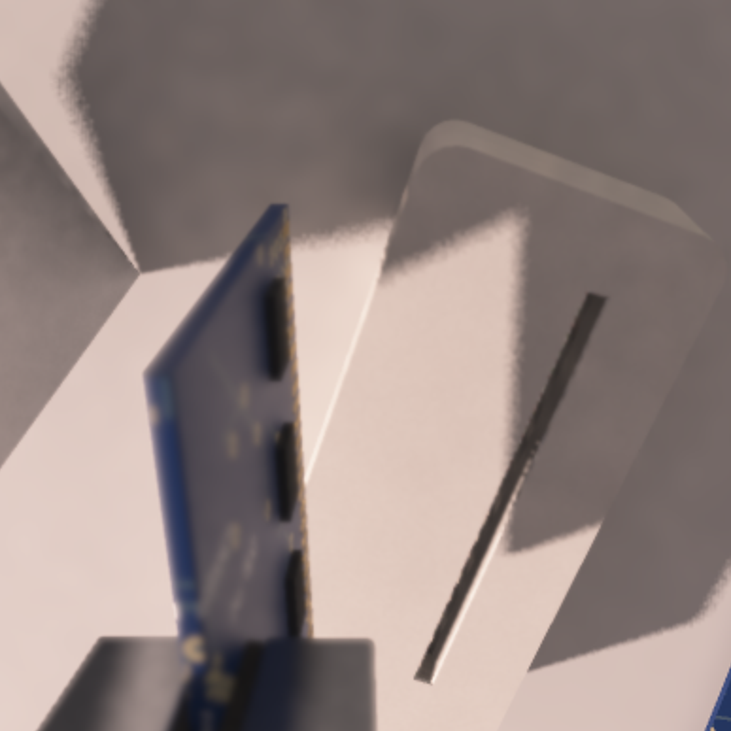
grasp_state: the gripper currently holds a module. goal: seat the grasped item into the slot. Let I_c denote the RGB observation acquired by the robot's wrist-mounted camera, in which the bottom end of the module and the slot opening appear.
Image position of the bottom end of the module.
[296, 473]
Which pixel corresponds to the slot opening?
[502, 506]
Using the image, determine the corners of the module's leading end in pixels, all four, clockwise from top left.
[271, 212], [288, 213], [316, 680], [303, 680]
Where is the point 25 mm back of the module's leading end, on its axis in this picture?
[253, 623]
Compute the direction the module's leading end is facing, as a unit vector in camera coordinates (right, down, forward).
[-0.01, -0.40, 0.92]
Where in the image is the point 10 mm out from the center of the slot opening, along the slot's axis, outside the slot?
[506, 551]
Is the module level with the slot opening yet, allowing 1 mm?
no
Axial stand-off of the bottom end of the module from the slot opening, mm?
13.0 mm
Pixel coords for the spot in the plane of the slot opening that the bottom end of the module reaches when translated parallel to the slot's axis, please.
[313, 420]
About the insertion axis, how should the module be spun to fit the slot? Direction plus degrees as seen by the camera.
CW 20°
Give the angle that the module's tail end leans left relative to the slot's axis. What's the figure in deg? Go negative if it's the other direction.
-1
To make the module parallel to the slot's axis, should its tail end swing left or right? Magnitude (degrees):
left, 1°
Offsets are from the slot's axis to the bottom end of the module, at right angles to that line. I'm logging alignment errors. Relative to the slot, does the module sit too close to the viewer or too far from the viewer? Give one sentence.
It sits too close to the viewer.
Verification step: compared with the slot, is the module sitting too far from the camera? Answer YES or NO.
NO
